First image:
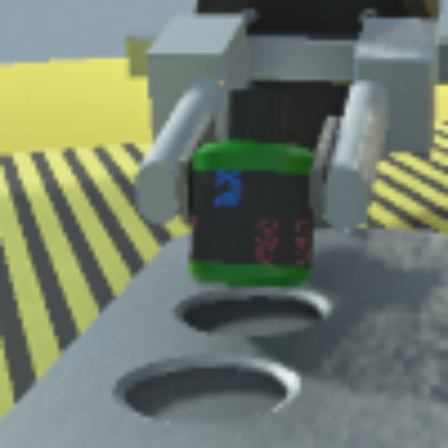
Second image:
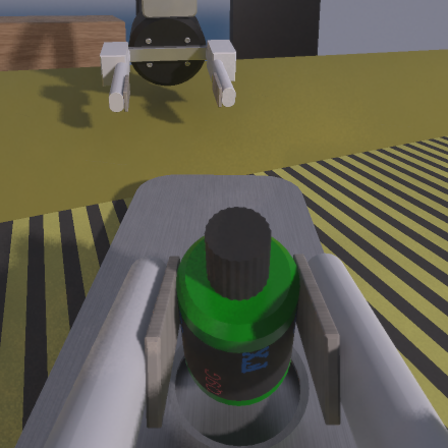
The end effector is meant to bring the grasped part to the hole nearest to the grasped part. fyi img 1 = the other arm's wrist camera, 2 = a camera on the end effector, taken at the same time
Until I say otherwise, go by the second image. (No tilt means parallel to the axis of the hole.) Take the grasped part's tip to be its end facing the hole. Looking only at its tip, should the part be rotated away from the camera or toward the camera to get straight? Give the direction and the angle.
Toward the camera, 18.1°
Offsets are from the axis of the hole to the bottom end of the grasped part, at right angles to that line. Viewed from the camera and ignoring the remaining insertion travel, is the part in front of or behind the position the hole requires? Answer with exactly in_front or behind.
behind
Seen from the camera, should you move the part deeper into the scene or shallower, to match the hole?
Shallower
